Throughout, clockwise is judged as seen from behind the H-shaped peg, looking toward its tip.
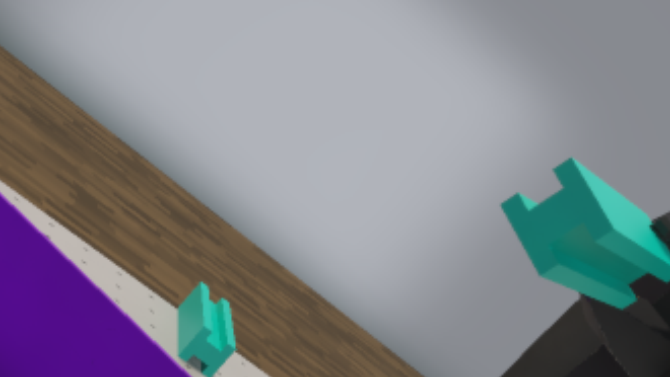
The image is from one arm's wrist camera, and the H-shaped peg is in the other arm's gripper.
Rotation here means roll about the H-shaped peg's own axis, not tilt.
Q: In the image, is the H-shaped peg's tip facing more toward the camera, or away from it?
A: Toward
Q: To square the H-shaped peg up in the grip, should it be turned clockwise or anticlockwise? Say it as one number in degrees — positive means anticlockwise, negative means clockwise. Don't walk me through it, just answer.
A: -9
